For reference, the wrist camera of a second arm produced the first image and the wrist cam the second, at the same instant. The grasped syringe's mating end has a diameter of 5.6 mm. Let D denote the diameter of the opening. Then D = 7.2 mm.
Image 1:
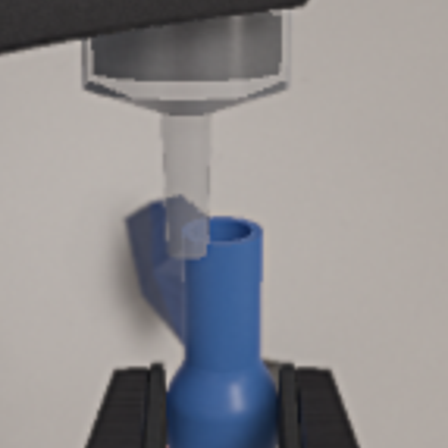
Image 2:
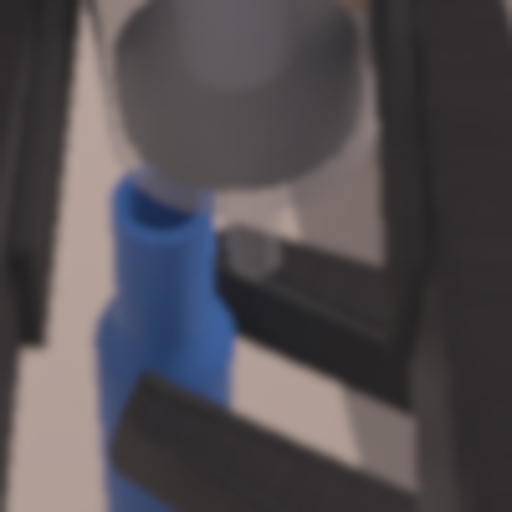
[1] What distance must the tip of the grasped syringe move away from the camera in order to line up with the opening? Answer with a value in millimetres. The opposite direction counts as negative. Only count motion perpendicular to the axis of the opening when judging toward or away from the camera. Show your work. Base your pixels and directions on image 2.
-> Image 2: tip at x=255, y=259, opening at x=162, y=202
Image 1: tip at x=187, y=253, opening at x=222, y=230
Let g be the gap along the axis, d the offset away from image 2's camera, and s the offset to the right in image 2
s ≈ 8.8 mm
In image 2 it looks -5.3 mm out along the axis: 0.63 g + 0.78 d - 0.03 s = -5.3
In image 1 it looks -2.6 mm out along the axis: 0.93 g + 0.13 d - 0.33 s = -2.6
Solving: g = 1.4 mm, d = -7.6 mm
=> 7.6
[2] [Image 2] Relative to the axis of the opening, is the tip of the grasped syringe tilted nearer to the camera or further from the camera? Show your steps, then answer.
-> Tip at x=255, y=259
30 mm back along its center line: x=232, y=19
If it were straight, that would be at x=268, y=29
The difference has a component of 11.0 px further from the camera
At about 8.98 px/mm, that's 11.0 / 8.98 = 1.2 mm
Its rear end leans asin(1.2 / 30) = 2° that way, so its tip points nearer to the camera
=> nearer
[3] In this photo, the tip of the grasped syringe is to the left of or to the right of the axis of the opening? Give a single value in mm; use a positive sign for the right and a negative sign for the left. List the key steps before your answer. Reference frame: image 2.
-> Tip at x=255, y=259, opening at x=162, y=202
Gap along the axis ≈ 1.4 mm
Pushed straight in, it lands at x=255, y=268
Its miss has a component of 94.2 px to the right
Scale that way ≈ 10.75 px/mm
Offset = 94.2 / 10.75 = 8.8 mm
=> 8.8
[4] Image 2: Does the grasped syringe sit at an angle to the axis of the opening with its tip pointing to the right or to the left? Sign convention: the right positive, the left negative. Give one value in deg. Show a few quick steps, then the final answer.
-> Tip at x=255, y=259
30 mm back along its center line: x=232, y=19
If it were straight, that would be at x=268, y=29
The difference has a component of 35.1 px to the left
At about 12.65 px/mm, that's 35.1 / 12.65 = 2.8 mm
Its rear end leans asin(2.8 / 30) = 5° that way, so its tip points to the right
=> 5
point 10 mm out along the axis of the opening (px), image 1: x=222, y=151
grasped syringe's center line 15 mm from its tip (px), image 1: x=186, y=121
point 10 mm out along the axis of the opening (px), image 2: x=161, y=132
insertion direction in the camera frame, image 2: [-0.03, 0.77, 0.64]
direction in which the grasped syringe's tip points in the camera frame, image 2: [0.06, 0.80, 0.60]
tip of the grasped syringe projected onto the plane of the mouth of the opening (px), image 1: x=187, y=265
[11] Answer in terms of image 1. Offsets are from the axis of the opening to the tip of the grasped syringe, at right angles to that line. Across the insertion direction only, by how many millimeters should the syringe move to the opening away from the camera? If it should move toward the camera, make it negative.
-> +10.9 mm
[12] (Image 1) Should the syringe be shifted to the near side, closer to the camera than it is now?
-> No
